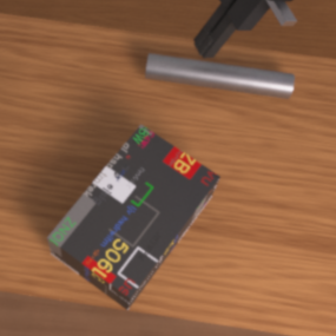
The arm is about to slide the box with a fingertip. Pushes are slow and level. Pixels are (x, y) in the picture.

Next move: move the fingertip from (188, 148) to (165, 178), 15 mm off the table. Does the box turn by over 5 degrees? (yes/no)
no
